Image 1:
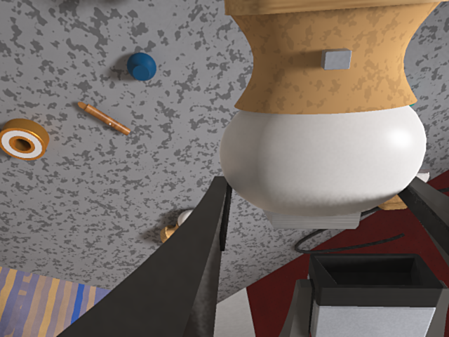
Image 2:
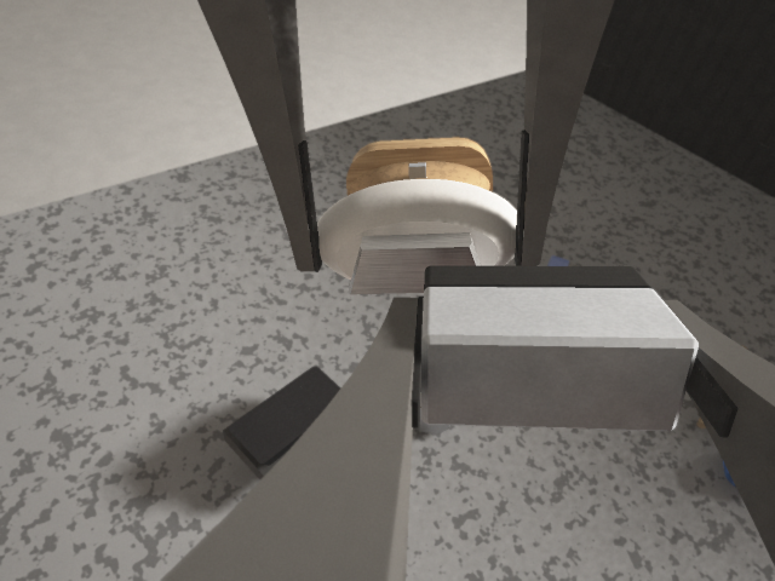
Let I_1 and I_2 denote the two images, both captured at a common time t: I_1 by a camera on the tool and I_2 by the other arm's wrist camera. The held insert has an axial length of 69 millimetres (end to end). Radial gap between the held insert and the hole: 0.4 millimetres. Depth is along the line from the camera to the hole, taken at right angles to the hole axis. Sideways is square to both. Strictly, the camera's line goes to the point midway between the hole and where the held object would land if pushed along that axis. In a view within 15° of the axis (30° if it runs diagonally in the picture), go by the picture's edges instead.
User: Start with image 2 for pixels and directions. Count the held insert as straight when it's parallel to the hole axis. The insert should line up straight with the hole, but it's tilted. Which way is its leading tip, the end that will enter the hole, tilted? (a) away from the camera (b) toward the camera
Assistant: a
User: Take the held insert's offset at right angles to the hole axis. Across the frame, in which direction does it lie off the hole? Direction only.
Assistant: left
